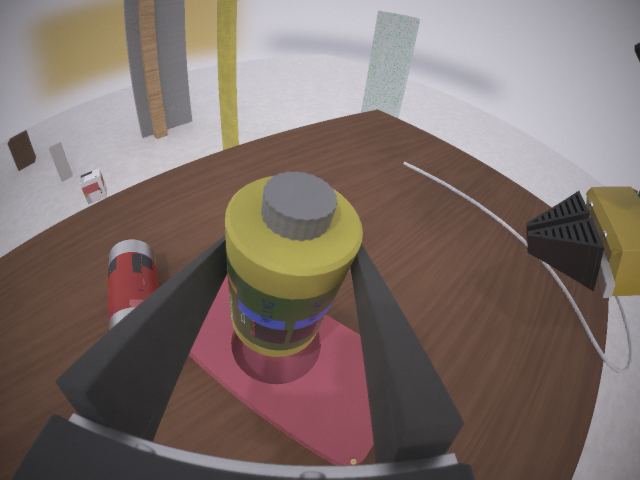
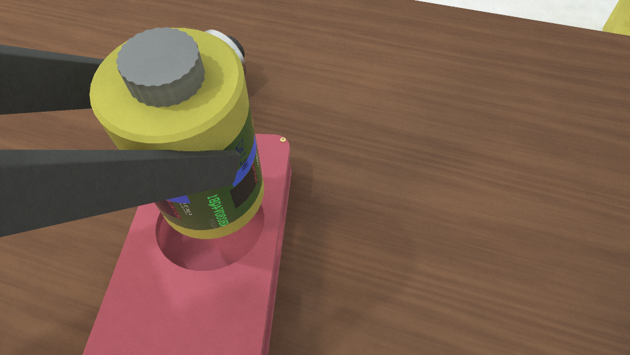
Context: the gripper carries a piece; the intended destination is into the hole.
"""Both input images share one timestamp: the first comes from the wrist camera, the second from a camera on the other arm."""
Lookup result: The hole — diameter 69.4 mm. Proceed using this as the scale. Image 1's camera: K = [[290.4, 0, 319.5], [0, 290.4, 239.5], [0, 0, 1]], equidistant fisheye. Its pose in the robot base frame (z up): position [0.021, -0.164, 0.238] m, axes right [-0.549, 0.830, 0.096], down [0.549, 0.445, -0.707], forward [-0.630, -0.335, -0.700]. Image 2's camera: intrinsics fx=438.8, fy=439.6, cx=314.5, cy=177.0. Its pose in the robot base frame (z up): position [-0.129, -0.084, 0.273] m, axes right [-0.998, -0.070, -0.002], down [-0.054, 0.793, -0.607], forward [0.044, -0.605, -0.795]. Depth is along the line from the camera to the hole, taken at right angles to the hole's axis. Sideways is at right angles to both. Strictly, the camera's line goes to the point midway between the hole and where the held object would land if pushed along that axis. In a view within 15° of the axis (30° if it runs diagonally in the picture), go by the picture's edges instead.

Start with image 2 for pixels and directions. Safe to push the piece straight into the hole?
No. Tilt the piece's back end 2° right and 7° away from the camera, pivoting on its bottom. Move the piece 6.9 mm left. Then push it straight in.

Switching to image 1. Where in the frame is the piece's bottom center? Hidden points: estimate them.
(275, 316)

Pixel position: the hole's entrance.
(275, 341)

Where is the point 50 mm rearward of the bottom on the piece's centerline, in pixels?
(283, 276)

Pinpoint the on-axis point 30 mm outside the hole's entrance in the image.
(274, 323)

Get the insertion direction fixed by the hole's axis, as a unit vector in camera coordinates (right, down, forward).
[-0.10, 0.71, 0.70]

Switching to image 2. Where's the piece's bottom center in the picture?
(212, 191)

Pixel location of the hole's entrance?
(210, 221)

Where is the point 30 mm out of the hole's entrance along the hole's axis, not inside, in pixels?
(200, 194)

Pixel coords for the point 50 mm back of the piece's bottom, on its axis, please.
(193, 144)

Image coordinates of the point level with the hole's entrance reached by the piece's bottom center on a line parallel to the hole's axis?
(220, 216)

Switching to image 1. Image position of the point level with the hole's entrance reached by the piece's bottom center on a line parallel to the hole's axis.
(276, 333)
